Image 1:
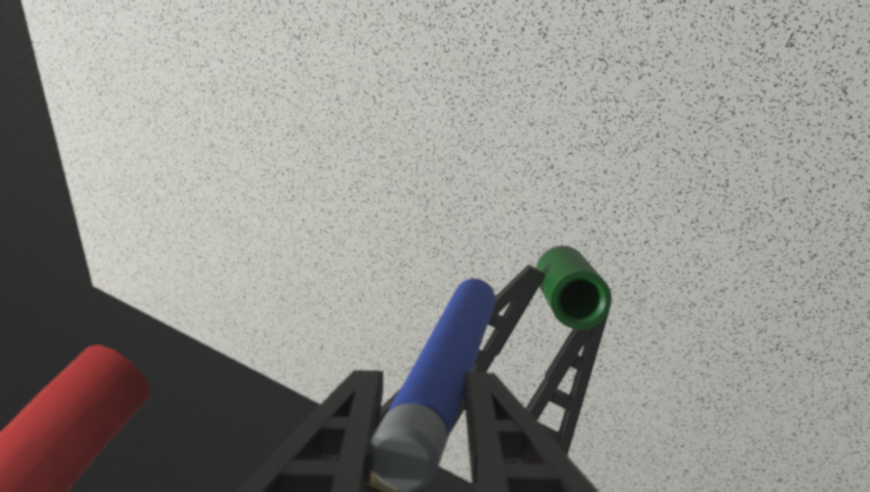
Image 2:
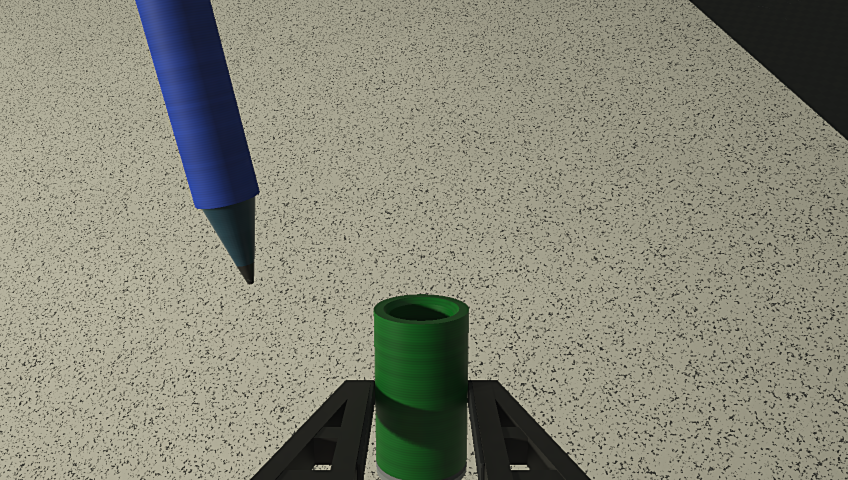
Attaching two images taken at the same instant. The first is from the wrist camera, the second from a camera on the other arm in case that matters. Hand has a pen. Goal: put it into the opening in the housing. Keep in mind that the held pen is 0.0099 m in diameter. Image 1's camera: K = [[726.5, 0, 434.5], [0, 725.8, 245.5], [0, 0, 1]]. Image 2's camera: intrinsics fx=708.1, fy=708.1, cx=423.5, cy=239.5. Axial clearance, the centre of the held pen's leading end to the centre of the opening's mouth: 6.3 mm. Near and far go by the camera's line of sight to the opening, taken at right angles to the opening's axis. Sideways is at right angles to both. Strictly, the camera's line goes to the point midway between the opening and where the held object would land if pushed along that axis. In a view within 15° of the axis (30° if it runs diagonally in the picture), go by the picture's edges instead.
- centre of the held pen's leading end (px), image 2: (250, 283)
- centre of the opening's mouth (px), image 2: (421, 308)
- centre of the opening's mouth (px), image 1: (581, 300)
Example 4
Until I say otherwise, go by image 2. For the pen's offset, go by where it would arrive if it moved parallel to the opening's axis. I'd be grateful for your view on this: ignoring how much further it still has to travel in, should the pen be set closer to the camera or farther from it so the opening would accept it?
farther
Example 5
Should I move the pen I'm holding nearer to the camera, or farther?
I should move it farther.
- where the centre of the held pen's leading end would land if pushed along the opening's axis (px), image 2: (253, 321)
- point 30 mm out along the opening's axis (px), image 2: (421, 130)
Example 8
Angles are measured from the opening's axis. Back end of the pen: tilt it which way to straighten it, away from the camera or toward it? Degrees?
Away from the camera, 4°
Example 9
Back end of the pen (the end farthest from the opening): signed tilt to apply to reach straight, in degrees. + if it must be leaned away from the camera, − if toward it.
4°
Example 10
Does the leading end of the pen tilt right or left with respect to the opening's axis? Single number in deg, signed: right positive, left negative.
11
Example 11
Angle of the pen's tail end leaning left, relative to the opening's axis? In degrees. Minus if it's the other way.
11
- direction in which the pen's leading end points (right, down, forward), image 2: [0.18, 0.94, 0.31]
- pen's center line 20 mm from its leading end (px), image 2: (217, 162)
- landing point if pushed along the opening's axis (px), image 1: (480, 275)
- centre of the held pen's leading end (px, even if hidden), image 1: (481, 282)
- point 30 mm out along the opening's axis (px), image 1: (609, 341)
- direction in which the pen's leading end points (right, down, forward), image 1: [0.18, -0.22, 0.96]
